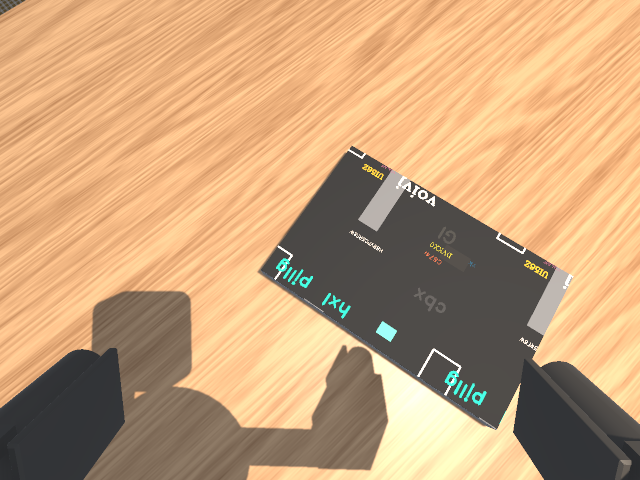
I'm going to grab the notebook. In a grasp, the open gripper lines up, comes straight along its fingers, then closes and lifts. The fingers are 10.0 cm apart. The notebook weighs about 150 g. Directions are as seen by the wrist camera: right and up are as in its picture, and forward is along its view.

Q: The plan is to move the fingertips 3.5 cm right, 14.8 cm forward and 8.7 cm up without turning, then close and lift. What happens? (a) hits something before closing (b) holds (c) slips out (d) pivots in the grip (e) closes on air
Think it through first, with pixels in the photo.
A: Open fingertips: [295, 160] and [455, 163]
Their height above the table: 1.4 cm
Way in: clear.
The fingers overlap it by 0.5 cm from their tips.
They meet a corner or a slope.
That's too steep for friction to hold.
Answer: c
